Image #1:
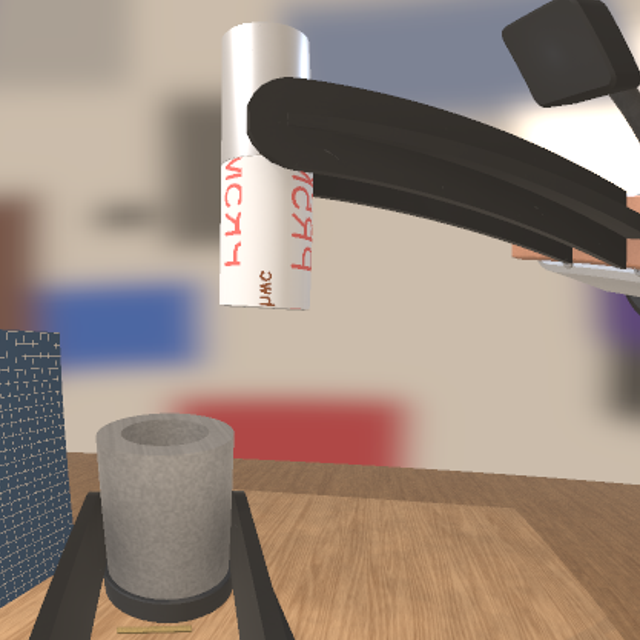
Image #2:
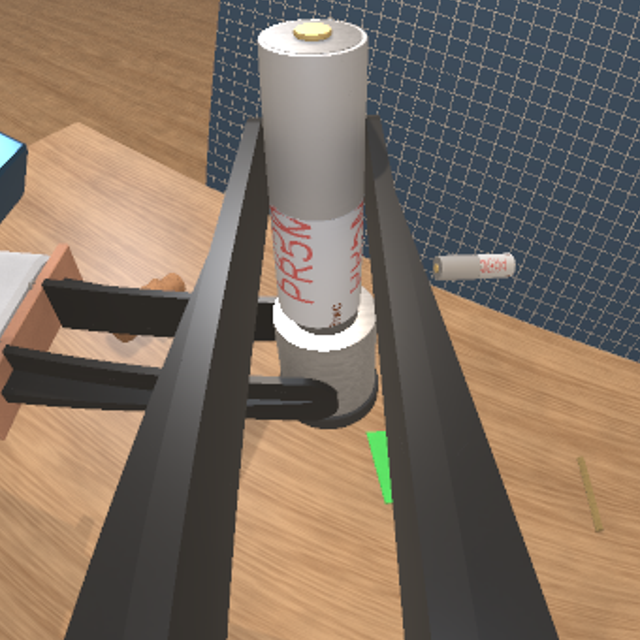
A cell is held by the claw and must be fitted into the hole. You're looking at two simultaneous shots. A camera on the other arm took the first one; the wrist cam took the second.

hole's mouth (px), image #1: [164, 431]
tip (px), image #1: [264, 307]
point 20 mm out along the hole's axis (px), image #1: [163, 349]
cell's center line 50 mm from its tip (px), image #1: [266, 108]
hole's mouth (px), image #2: [324, 310]
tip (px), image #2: [319, 298]
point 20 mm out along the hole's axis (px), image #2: [322, 265]
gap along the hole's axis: 0.0298 m
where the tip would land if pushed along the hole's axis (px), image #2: [323, 368]
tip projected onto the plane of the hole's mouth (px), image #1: [259, 429]
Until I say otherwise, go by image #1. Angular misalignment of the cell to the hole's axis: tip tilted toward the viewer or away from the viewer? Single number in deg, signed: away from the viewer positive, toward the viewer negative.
-1
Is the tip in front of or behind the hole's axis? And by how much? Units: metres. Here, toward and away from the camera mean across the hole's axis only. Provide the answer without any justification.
behind, 0.0029 m
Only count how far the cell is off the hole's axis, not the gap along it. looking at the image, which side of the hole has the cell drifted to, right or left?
right
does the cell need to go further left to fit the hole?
yes
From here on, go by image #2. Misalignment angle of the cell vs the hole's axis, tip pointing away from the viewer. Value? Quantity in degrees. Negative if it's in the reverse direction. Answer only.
+1
